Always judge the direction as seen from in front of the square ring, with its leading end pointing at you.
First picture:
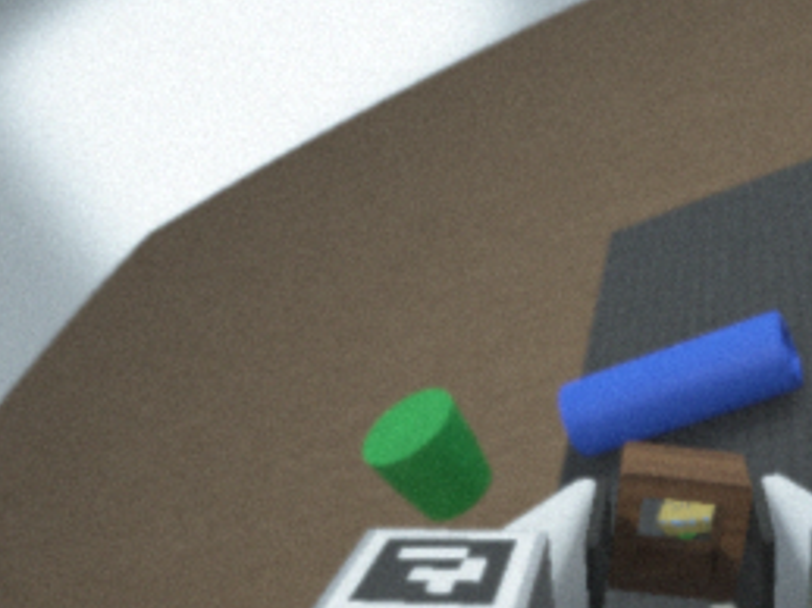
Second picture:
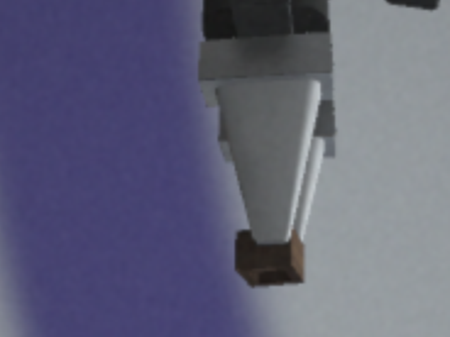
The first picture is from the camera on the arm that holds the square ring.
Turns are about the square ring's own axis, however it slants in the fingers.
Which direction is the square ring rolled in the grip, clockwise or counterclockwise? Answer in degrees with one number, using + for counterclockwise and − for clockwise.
9
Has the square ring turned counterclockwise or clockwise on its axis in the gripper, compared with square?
counterclockwise
